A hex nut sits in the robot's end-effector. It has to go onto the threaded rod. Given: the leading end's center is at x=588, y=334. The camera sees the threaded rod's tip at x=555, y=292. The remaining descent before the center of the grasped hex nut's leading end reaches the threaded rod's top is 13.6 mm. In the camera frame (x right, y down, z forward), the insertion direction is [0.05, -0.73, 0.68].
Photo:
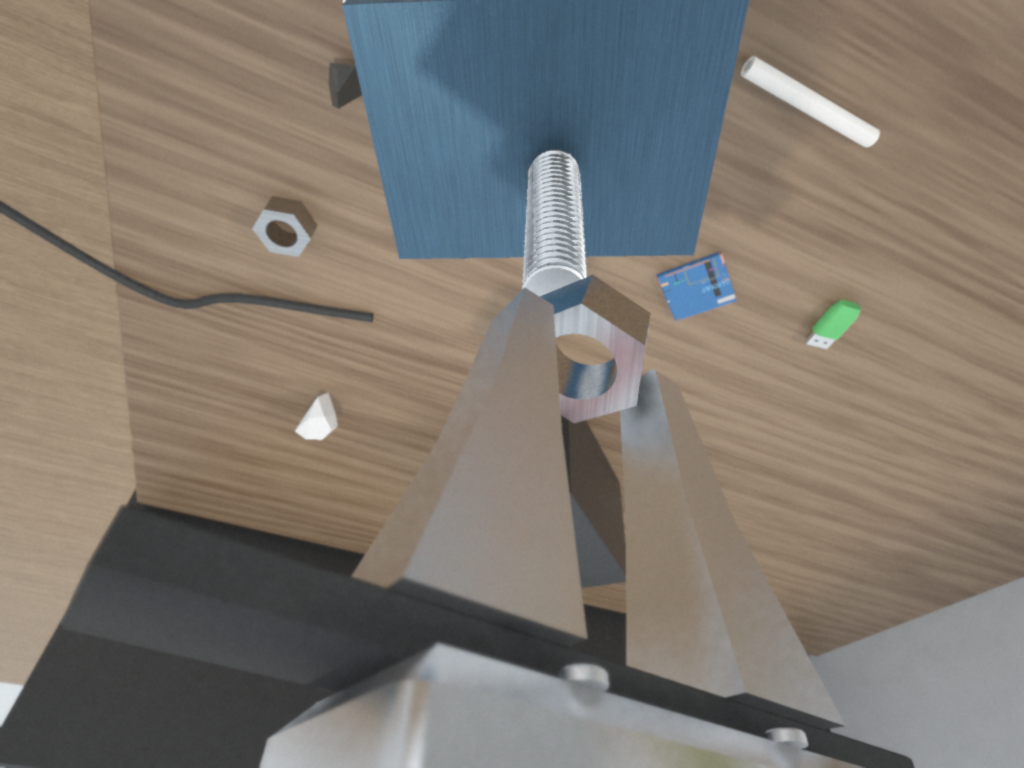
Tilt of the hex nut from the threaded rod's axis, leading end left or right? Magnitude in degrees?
right, 12°

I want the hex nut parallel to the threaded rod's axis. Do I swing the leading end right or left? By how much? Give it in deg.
left, 12°

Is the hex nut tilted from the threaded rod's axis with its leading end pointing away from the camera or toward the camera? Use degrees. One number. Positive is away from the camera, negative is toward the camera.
12

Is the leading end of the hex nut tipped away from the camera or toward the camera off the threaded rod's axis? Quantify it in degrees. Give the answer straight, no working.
away, 12°

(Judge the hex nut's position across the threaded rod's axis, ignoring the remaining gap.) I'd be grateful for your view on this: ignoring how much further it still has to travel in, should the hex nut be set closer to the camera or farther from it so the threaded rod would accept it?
closer

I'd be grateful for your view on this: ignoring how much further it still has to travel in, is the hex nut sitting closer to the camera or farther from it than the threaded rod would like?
farther

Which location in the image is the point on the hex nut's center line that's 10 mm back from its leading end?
x=580, y=358

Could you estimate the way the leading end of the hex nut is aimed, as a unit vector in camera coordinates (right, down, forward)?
[0.27, -0.57, 0.78]

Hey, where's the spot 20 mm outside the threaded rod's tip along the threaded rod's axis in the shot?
x=555, y=351

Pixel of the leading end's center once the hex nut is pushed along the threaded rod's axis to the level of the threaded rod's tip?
x=586, y=296
